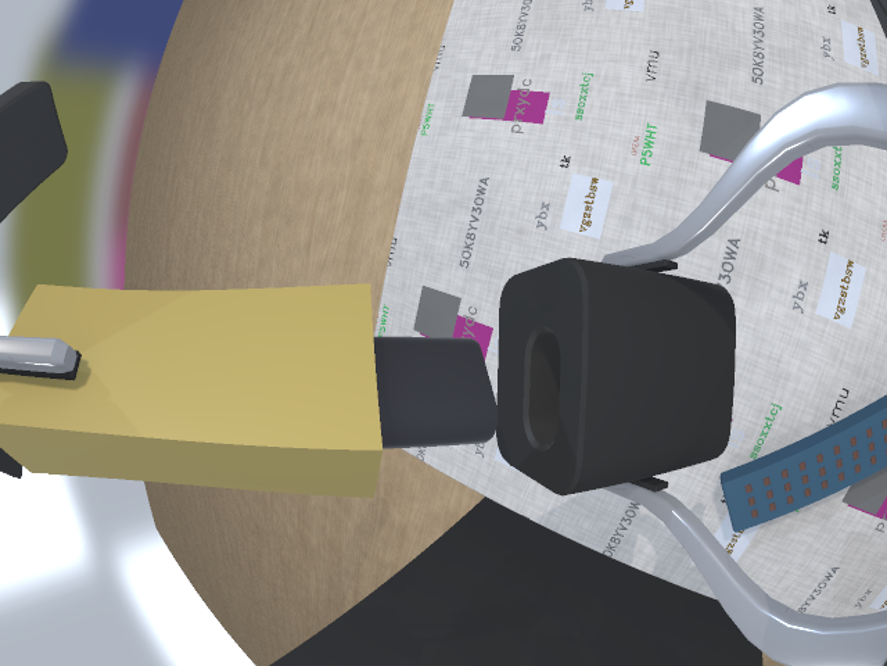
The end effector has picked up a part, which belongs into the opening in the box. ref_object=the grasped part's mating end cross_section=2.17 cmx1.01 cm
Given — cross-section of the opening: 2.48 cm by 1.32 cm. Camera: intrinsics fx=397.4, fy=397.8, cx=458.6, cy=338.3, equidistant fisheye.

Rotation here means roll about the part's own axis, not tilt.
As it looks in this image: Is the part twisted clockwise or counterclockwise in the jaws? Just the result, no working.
Counterclockwise

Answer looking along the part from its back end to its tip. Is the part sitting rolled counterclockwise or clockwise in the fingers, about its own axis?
Counterclockwise

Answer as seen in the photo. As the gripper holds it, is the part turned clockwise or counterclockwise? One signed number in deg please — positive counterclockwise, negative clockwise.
+10.3
